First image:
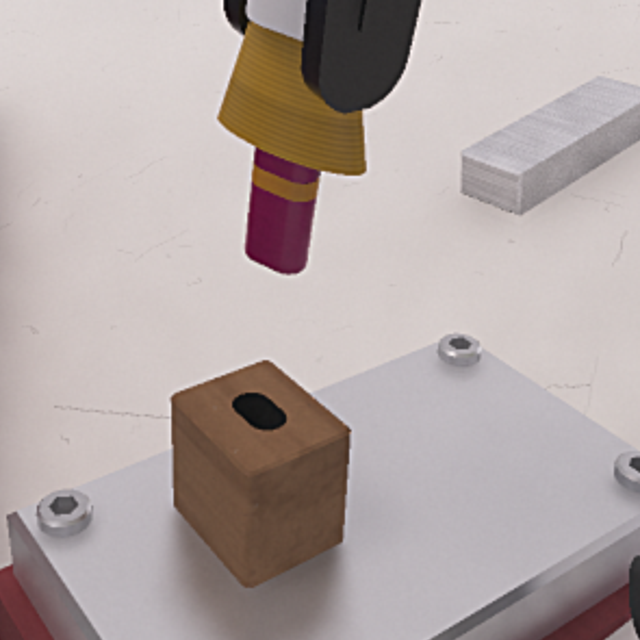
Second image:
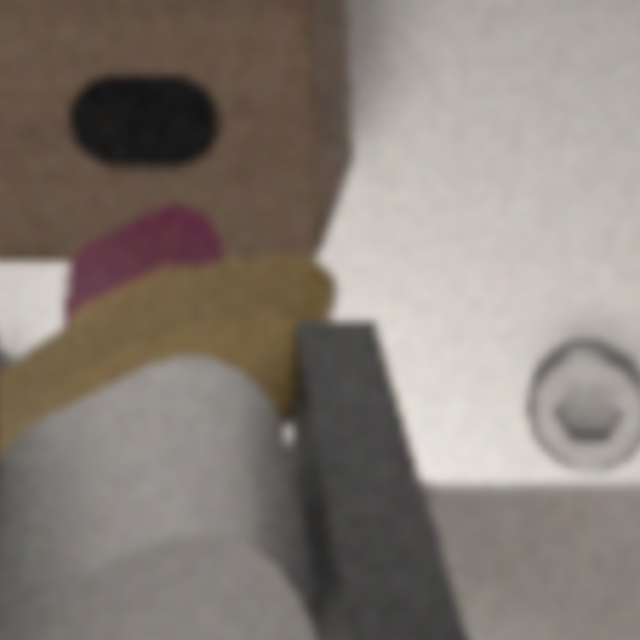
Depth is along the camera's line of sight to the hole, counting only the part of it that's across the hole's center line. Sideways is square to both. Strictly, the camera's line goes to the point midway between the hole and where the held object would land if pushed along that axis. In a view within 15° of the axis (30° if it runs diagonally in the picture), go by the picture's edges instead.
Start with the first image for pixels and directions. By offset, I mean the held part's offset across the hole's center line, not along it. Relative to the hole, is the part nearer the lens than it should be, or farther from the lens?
Nearer

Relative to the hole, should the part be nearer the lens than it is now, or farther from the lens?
Farther

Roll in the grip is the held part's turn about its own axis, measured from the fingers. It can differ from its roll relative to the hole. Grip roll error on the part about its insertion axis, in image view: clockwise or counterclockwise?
counterclockwise

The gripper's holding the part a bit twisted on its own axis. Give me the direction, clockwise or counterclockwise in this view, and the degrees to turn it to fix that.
Clockwise, 25.9°

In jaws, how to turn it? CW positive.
+25.9°

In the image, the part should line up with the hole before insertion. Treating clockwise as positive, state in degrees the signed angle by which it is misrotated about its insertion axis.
-23.3°

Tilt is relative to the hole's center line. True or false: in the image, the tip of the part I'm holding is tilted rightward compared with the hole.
False

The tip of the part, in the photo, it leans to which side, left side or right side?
left

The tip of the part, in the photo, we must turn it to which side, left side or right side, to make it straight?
right

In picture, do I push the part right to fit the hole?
No

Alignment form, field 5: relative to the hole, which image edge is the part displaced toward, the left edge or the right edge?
Right edge

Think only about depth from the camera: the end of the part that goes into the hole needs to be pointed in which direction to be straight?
Toward the camera

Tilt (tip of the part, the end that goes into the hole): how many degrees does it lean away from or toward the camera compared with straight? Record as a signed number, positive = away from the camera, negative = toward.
7.7°
